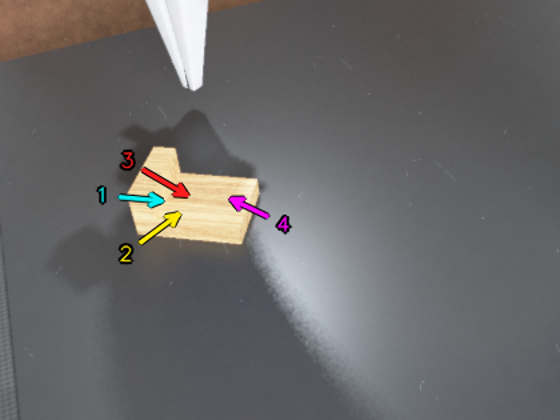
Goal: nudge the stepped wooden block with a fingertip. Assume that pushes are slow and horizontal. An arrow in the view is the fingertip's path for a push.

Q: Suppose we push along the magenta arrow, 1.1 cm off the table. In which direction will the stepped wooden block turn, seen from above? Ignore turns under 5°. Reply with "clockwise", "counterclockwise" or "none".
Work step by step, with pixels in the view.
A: The push goes from [266, 216] to [231, 199].
In the view, it goes mostly left.
The center of mass is at [187, 200].
The push's line passes above the center of mass.
Pushing left, above the center of mass, turns it counterclockwise.
Answer: counterclockwise
